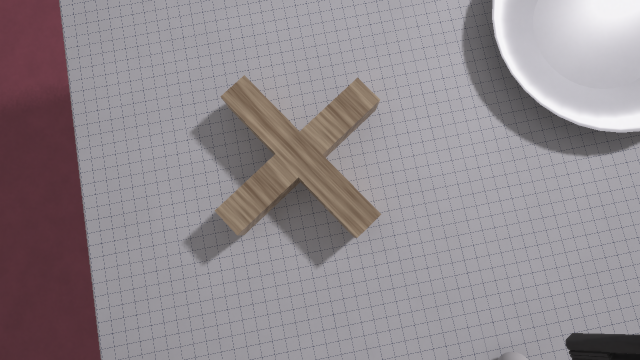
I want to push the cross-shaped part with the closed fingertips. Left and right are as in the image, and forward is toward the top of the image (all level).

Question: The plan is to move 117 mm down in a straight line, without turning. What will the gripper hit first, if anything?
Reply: Nothing
